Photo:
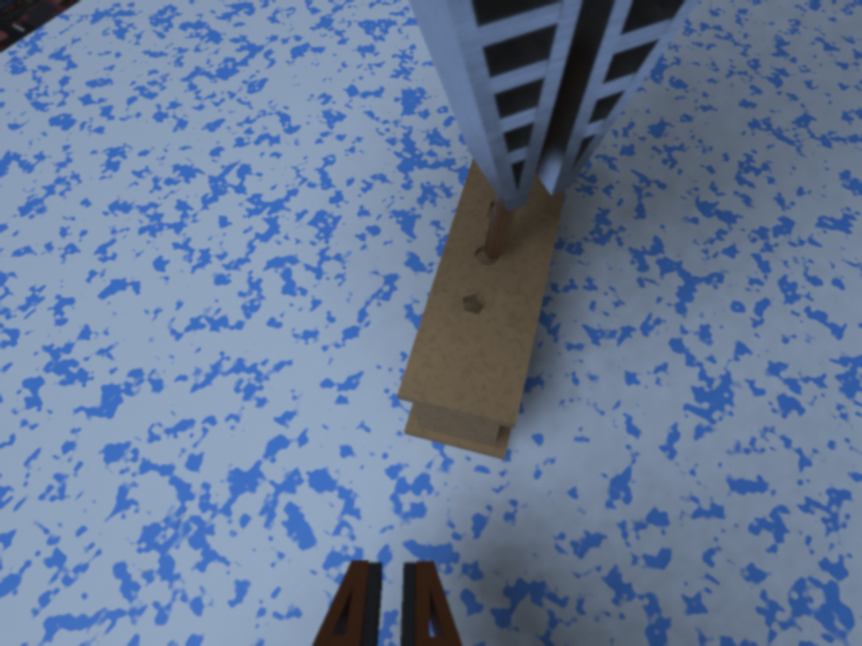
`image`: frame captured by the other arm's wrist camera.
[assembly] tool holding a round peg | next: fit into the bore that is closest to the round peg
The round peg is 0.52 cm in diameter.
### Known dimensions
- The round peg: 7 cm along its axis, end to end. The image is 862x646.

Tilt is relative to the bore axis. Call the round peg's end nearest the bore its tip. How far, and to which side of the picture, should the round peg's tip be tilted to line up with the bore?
3° to the right
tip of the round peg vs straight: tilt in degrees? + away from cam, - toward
+9°
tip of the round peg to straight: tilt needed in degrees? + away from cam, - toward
-9°
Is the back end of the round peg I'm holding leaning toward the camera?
Yes.
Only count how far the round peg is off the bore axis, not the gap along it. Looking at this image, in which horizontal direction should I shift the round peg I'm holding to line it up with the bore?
To the left.
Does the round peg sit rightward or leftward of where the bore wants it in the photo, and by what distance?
Rightward, 1.3 mm
